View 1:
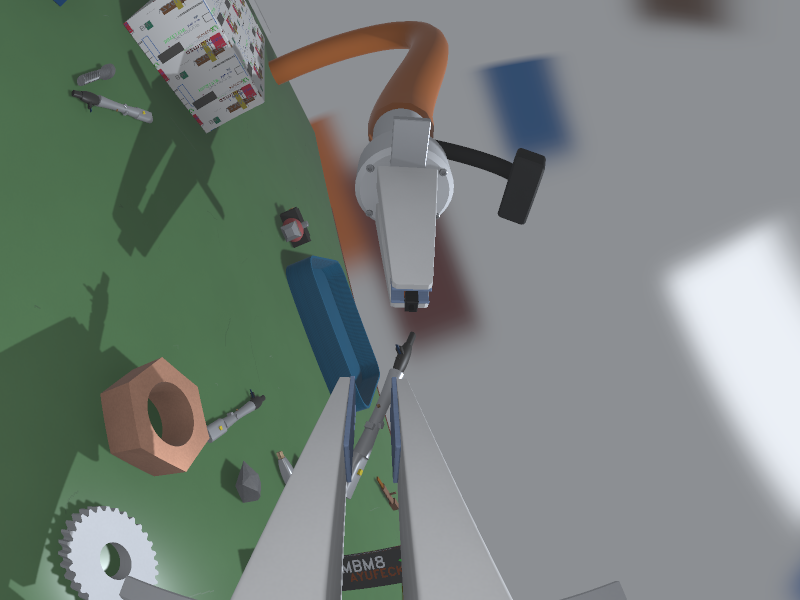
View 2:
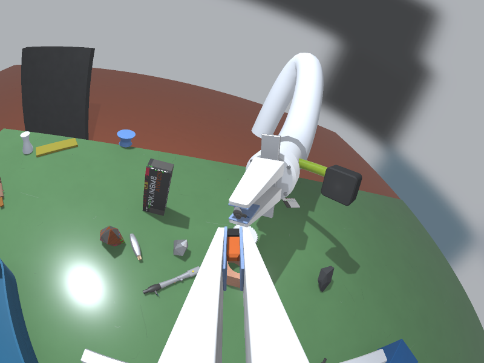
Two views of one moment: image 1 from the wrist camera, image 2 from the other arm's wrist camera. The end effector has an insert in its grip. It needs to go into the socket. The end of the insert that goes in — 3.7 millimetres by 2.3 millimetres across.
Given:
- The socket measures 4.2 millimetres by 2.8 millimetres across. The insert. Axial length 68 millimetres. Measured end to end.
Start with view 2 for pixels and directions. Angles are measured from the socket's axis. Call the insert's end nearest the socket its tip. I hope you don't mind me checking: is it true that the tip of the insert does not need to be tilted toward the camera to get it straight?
Yes
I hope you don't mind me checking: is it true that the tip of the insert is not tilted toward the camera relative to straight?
No
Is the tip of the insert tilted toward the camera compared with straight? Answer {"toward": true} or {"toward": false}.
{"toward": true}
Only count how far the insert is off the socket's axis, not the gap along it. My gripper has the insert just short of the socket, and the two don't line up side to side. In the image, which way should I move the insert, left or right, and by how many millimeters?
Left, 3.3 mm
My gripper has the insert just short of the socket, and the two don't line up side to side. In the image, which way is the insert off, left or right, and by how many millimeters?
Right, 3.3 mm
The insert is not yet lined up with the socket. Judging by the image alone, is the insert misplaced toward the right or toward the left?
Toward the right
